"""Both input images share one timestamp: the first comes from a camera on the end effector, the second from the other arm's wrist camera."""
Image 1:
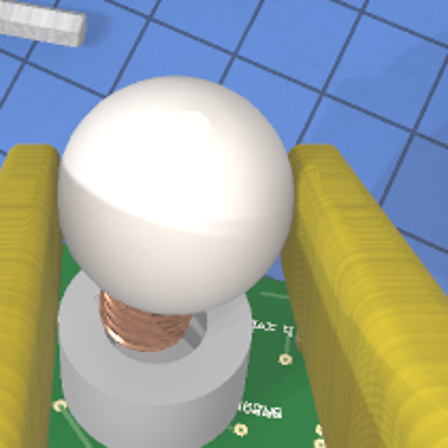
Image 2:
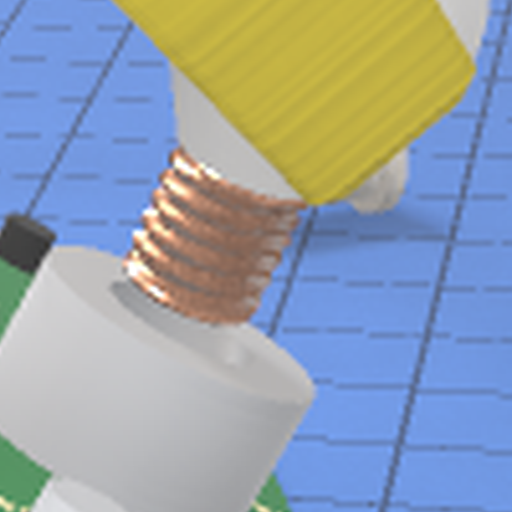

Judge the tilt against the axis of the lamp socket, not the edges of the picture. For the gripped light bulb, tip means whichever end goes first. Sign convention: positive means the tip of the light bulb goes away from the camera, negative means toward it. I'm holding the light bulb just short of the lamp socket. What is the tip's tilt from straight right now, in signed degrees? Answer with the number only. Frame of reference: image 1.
8

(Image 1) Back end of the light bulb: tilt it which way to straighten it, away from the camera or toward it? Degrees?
Away from the camera, 8°

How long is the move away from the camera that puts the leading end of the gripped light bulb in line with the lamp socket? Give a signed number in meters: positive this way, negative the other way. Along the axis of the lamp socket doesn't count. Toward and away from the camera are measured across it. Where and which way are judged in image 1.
+0.0004

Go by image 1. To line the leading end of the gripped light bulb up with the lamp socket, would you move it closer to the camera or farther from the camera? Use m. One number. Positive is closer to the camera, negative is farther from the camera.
-0.0004

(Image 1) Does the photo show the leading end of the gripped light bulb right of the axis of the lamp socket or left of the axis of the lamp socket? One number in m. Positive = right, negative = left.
-0.0014

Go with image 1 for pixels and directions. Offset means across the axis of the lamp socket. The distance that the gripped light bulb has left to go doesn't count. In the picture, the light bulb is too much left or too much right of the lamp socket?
Too much left

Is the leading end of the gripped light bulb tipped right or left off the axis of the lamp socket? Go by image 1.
Left

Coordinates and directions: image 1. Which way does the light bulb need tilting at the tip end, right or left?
Right

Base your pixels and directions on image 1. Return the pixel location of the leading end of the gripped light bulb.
[144, 311]

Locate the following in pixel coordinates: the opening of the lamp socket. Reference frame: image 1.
[155, 319]

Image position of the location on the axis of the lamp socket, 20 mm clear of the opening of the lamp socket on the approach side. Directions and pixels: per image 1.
[159, 219]

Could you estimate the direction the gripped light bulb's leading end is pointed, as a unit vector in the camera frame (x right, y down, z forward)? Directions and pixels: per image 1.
[-0.10, 0.57, 0.81]

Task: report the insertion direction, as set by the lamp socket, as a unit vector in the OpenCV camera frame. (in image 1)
[0.00, 0.68, 0.73]

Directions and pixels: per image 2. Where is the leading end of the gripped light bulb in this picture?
[187, 290]

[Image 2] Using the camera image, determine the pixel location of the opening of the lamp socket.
[182, 322]

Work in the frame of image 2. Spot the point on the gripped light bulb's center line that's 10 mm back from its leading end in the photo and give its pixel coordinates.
[237, 183]

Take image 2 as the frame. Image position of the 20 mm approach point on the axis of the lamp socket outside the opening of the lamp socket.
[304, 106]

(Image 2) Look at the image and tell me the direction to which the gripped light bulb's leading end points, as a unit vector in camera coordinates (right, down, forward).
[-0.32, 0.78, 0.53]

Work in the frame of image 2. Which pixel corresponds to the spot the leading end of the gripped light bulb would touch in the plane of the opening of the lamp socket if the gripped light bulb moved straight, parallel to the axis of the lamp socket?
[173, 314]

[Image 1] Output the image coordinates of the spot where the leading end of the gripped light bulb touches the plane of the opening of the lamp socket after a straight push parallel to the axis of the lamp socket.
[144, 321]
